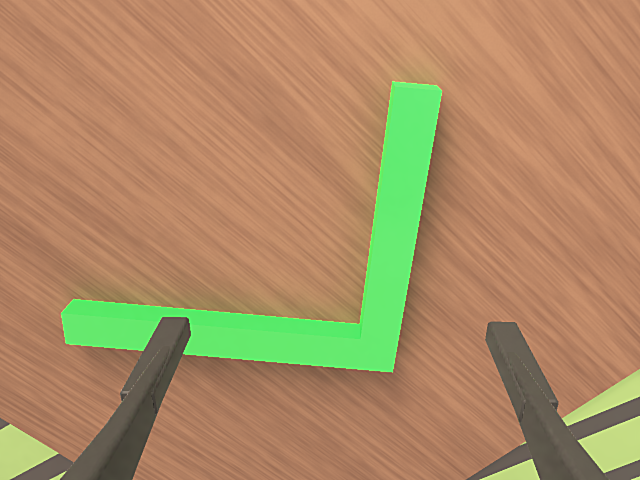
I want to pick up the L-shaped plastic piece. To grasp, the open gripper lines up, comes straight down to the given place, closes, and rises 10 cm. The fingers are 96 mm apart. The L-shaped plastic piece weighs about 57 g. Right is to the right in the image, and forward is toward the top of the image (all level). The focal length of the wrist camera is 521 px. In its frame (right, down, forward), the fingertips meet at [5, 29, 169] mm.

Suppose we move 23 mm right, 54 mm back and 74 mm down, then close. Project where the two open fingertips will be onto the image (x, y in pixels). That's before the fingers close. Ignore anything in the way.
[285, 331] and [479, 335]

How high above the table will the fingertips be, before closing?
3 mm

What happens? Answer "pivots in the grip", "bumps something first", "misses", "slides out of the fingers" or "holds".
bumps something first

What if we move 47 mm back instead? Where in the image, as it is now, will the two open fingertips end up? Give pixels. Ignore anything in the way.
[204, 434] and [468, 440]

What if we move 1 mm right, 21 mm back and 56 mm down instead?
[231, 292] and [450, 295]

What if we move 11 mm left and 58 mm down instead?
[199, 248] and [424, 250]
